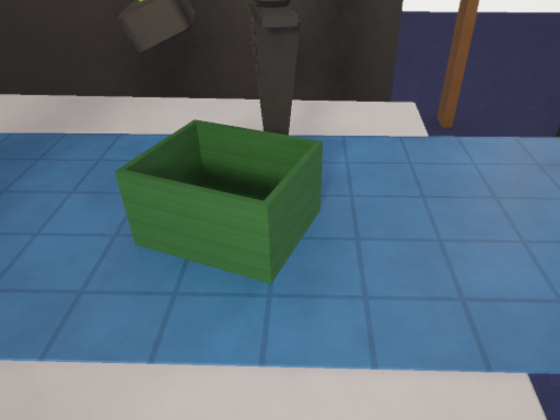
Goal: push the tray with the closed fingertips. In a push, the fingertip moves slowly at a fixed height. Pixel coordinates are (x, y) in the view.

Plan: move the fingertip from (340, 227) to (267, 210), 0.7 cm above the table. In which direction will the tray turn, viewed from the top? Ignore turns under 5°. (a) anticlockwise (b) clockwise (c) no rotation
a
